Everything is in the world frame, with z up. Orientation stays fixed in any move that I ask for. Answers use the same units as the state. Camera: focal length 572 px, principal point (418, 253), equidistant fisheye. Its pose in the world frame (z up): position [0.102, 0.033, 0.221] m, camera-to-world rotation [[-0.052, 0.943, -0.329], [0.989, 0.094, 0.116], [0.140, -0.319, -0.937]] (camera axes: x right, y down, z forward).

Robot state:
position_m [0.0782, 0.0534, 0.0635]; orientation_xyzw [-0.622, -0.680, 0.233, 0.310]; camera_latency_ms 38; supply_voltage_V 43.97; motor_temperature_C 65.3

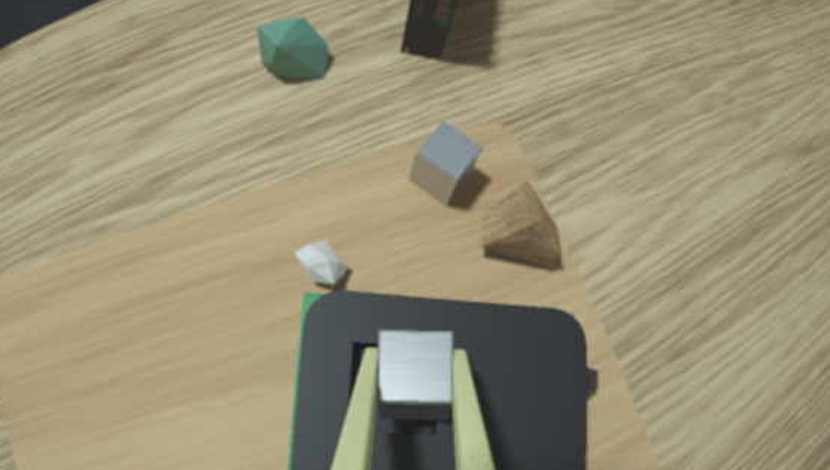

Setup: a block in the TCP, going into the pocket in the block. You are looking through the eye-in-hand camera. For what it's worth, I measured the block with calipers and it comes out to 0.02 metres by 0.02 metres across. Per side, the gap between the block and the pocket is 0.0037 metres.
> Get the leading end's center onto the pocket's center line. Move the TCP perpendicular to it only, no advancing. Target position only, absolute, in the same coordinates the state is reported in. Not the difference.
[0.0787, 0.0473, 0.0635]

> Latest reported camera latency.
38 ms

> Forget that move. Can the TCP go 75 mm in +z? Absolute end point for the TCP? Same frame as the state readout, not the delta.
[0.0782, 0.0534, 0.1385]
